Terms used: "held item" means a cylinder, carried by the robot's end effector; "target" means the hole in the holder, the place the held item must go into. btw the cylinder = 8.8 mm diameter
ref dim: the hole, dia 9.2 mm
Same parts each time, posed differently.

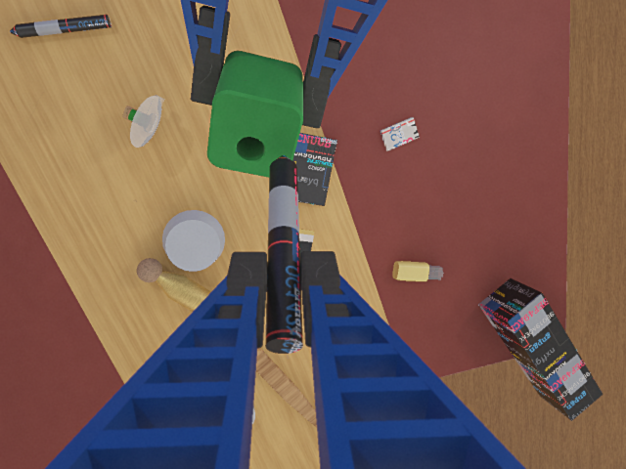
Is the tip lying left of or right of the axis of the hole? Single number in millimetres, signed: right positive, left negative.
+10.8
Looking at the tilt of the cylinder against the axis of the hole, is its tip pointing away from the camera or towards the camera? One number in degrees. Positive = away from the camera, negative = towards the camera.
-8.2
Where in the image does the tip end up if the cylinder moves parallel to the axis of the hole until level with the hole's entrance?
(283, 152)

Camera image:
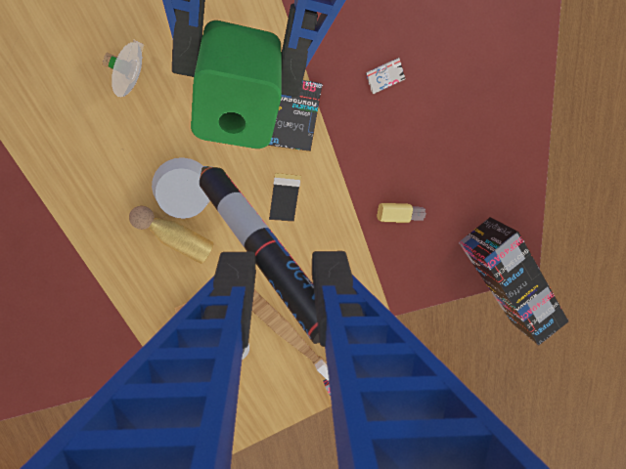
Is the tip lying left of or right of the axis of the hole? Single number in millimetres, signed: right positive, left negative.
-7.0
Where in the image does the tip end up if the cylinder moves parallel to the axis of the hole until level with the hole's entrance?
(211, 121)

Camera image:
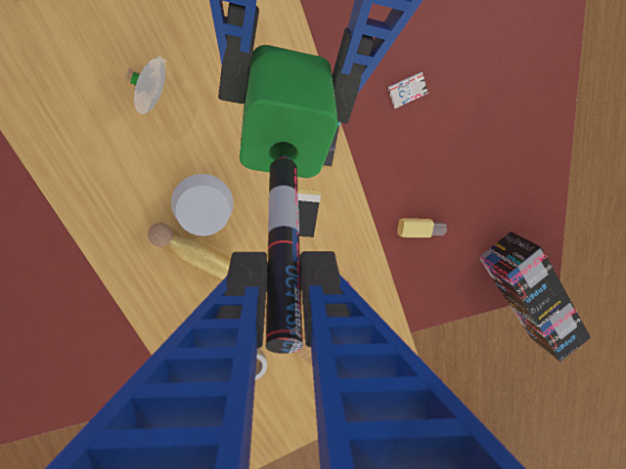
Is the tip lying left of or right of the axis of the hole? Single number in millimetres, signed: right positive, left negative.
0.0
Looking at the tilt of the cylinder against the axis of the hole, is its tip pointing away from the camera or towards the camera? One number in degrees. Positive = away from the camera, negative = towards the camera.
0.0
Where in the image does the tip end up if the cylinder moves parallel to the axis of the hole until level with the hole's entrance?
(283, 153)

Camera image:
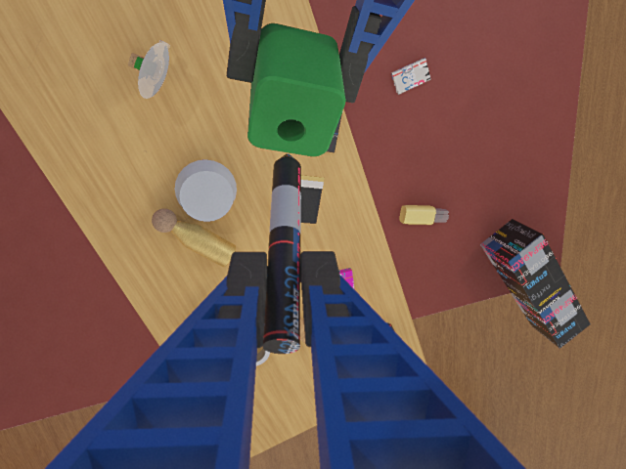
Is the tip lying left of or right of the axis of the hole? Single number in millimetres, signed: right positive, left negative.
-1.3
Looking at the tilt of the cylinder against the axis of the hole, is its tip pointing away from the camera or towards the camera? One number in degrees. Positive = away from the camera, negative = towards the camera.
+0.2
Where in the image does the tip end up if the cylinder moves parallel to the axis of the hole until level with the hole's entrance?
(287, 137)

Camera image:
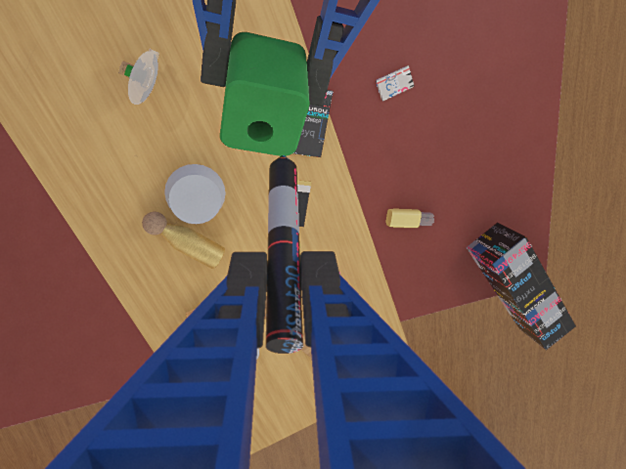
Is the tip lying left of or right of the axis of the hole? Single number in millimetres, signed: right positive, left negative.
+7.8
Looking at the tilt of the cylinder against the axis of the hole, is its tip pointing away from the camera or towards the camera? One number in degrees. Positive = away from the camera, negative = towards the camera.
0.0
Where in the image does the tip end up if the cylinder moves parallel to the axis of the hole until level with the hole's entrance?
(282, 124)
